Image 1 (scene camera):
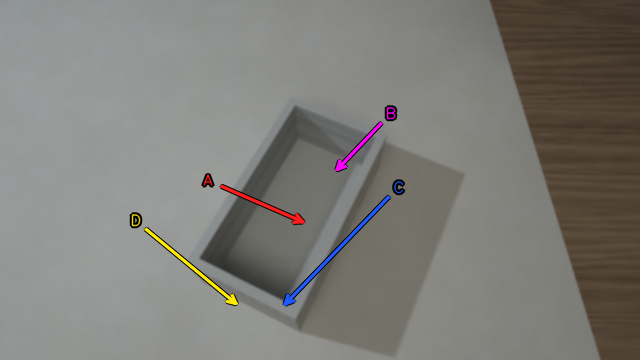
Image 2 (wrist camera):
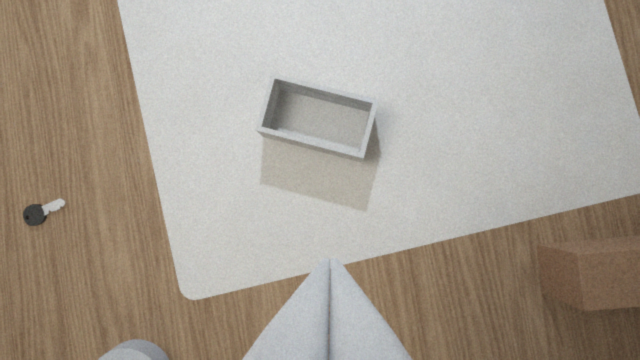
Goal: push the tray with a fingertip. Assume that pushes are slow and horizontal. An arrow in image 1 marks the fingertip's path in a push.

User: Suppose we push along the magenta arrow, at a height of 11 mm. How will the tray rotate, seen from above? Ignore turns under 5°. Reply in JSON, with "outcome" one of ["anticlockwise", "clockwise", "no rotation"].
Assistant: {"outcome": "no rotation"}
